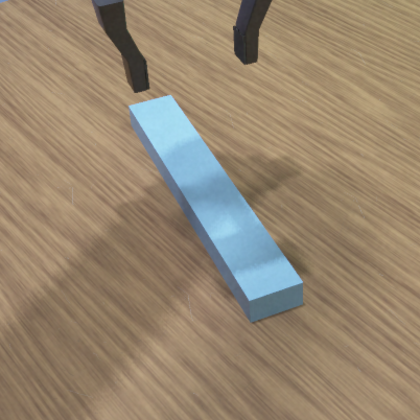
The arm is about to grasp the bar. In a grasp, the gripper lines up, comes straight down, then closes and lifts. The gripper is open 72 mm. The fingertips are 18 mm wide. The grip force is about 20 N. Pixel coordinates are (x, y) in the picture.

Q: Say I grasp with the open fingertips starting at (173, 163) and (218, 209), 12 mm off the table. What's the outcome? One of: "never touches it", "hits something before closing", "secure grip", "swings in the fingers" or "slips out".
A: hits something before closing
